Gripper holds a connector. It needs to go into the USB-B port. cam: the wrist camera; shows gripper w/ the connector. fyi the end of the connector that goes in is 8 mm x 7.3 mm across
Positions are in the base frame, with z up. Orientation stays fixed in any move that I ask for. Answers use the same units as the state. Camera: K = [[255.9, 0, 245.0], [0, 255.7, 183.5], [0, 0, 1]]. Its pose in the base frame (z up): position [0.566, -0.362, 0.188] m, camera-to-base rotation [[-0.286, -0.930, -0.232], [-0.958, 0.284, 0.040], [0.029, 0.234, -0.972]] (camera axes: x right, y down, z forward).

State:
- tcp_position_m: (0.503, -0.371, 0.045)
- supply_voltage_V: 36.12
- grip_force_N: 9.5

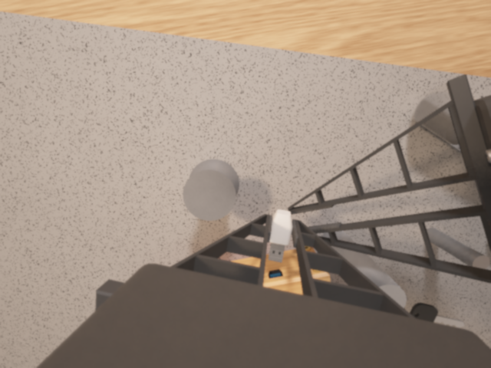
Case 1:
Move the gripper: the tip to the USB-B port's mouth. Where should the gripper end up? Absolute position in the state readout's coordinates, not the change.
(0.493, -0.368, 0.044)
